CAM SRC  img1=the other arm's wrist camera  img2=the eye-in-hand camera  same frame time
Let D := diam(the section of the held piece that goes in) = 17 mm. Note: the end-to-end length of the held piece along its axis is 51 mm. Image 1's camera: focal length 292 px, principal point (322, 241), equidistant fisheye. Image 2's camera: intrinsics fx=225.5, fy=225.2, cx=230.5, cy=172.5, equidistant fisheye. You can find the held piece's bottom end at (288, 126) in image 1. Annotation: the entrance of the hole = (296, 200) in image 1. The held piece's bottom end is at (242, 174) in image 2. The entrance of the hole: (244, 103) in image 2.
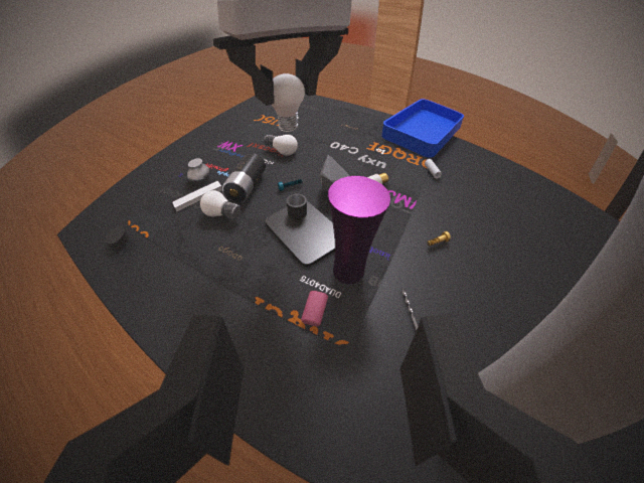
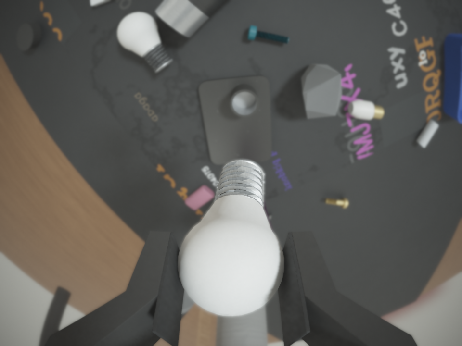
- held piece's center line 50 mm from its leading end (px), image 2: (224, 311)
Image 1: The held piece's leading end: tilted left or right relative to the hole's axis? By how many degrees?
right, 0.8°
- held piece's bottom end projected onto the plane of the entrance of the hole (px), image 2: (239, 103)
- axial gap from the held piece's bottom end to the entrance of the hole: 89.0 mm
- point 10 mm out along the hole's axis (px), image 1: (296, 193)
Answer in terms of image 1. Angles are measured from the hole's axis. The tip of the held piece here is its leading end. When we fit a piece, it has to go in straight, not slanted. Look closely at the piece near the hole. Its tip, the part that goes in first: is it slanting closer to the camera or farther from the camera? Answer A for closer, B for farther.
B
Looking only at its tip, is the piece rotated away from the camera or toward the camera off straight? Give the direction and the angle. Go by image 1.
Away from the camera, 11.7°
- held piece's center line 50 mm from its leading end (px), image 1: (284, 77)
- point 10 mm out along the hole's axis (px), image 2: (245, 108)
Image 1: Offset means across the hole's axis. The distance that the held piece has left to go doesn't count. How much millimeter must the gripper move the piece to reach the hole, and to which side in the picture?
3.4 mm to the right
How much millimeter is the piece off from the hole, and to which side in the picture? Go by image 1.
3.4 mm to the left
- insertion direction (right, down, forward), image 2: [0.02, -0.57, 0.82]
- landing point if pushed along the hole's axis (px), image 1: (293, 201)
